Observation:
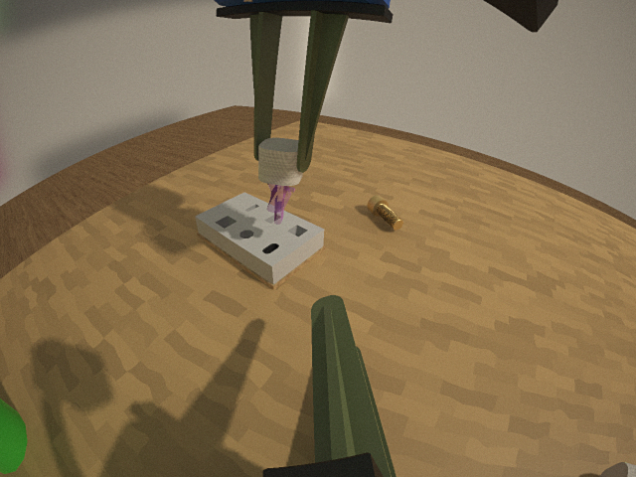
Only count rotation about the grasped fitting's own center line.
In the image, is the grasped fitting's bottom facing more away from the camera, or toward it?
away
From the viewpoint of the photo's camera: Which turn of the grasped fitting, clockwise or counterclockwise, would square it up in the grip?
clockwise
